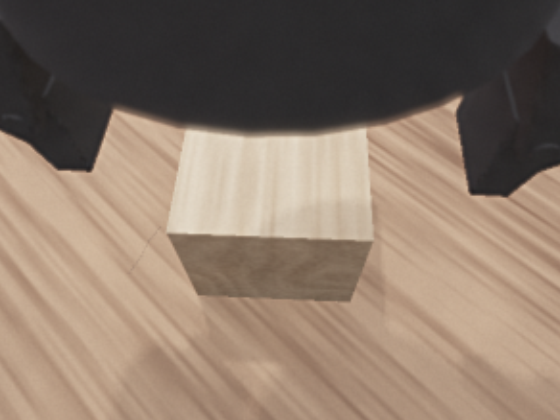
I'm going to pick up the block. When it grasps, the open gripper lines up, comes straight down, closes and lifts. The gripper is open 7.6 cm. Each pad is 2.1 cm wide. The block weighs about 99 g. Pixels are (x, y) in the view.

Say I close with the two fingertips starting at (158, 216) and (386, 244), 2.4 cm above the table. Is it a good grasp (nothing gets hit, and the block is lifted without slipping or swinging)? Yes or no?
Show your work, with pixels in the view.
Way in: clear.
The fingers overlap it by 3.1 cm from their tips.
Width at the pads: 5.7 cm
Once gripped, the pads press on it about 15° from head-on.
Weight: about 99 g
Center of mass: (276, 192), 1.3 cm horizontally from the middle of where it's gripped
The pads can hold that.
Answer: Yes
